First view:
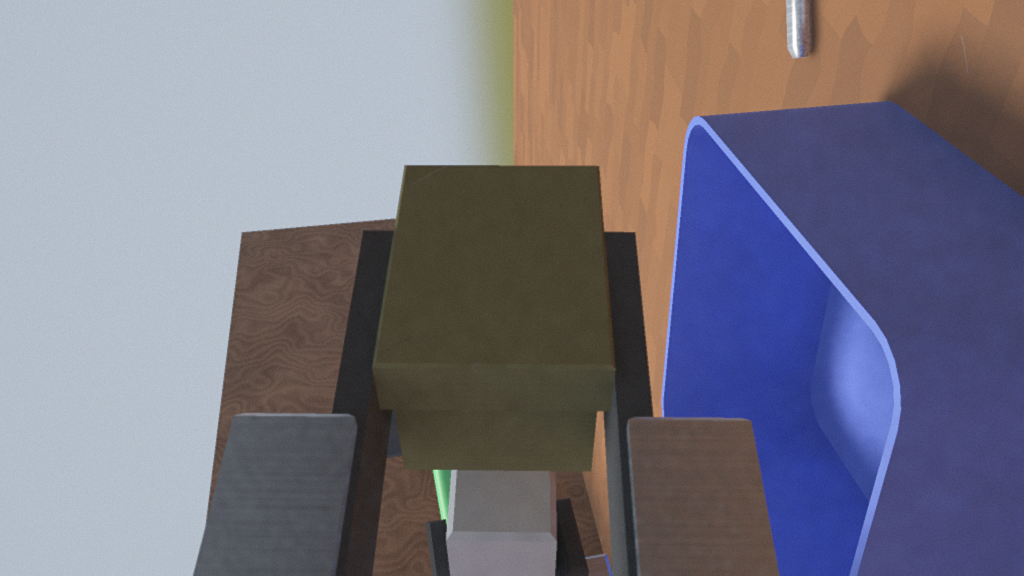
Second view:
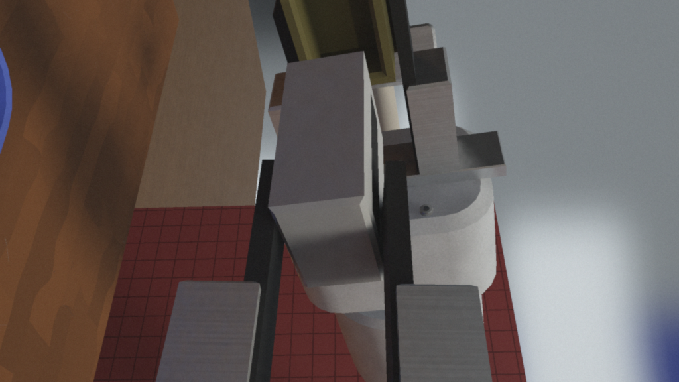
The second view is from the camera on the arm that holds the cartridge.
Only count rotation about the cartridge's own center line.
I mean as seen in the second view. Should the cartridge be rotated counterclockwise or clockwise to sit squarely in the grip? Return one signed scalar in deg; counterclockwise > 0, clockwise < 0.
-12
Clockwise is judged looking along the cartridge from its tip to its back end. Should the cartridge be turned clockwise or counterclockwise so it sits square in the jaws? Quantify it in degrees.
Counterclockwise, 12°
